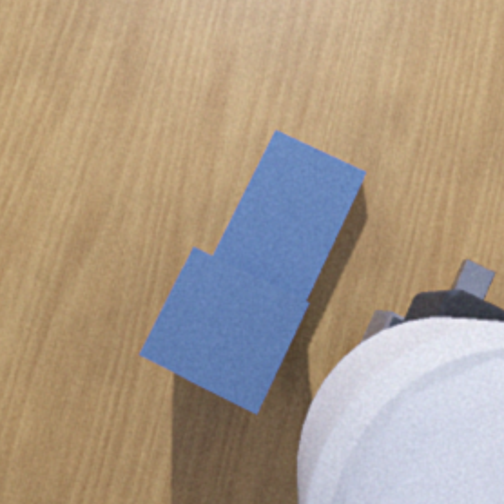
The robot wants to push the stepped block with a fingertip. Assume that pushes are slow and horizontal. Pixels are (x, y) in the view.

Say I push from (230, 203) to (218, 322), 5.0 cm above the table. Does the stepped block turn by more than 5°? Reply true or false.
true
